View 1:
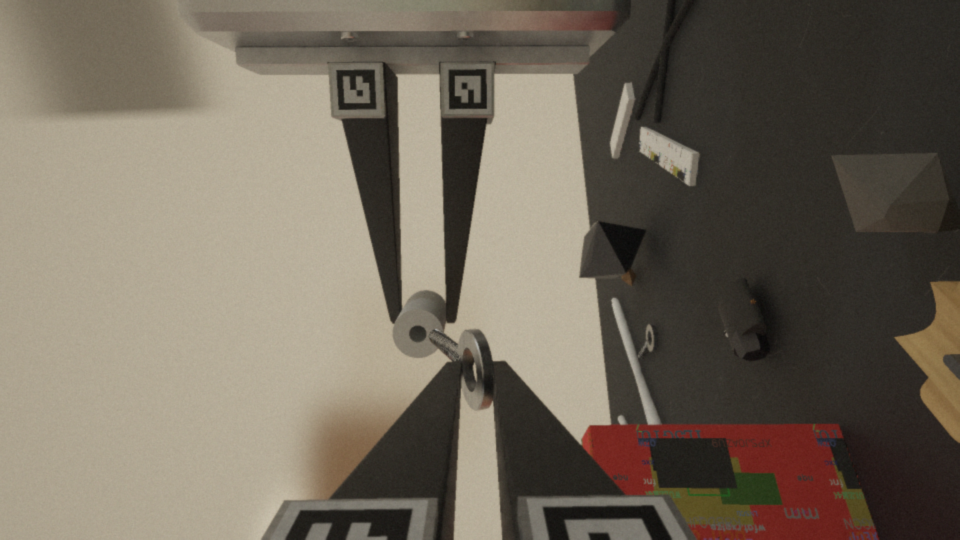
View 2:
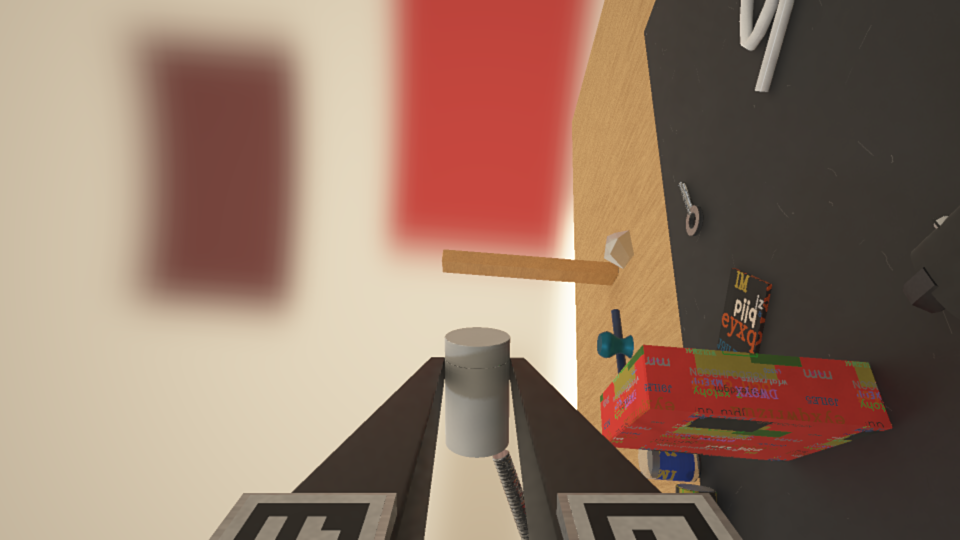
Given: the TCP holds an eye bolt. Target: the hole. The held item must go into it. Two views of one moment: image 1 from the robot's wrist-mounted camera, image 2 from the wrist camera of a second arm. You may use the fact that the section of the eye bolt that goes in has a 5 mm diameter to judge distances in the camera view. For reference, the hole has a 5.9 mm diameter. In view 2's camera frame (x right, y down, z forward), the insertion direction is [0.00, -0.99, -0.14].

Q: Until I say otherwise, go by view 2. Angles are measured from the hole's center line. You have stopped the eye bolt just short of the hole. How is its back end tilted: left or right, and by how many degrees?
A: Right, 20°
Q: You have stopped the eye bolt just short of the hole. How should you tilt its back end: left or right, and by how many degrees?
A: Left, 20°
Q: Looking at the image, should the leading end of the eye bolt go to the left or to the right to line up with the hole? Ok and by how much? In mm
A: Left, 6 mm
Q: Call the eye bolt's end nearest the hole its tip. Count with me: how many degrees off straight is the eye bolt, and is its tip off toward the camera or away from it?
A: 4 degrees, away from the camera.
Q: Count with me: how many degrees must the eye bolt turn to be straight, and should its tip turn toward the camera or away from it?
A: 4 degrees, toward the camera.
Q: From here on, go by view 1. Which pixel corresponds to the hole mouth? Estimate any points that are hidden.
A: (417,333)
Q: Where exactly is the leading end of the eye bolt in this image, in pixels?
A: (435,336)
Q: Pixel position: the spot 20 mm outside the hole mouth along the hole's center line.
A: (409,355)
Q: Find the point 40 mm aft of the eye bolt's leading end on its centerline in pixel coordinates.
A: (477,371)
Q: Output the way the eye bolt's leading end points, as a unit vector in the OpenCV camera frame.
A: [-0.34, -0.07, 0.94]
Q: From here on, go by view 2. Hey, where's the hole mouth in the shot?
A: (477,440)
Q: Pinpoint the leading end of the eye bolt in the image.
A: (500,454)
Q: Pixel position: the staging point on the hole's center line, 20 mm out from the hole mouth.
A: (476,509)
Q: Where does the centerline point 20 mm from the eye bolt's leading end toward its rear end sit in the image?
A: (524,522)
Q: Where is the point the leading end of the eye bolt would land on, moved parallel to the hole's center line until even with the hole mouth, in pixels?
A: (500,441)
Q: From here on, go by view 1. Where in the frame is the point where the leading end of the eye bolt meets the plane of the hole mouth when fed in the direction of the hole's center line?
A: (436,332)
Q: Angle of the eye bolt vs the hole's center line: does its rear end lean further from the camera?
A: No
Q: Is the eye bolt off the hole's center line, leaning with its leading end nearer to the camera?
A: No
